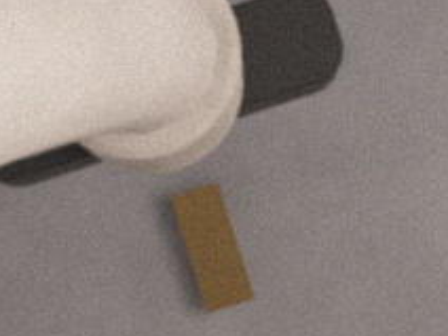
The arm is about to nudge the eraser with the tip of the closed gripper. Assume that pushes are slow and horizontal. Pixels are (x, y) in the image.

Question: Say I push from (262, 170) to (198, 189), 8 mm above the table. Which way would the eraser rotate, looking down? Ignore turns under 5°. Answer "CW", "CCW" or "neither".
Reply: CCW

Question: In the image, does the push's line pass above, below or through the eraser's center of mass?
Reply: Above it

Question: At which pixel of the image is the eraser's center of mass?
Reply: (213, 247)

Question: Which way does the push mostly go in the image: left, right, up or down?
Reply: left
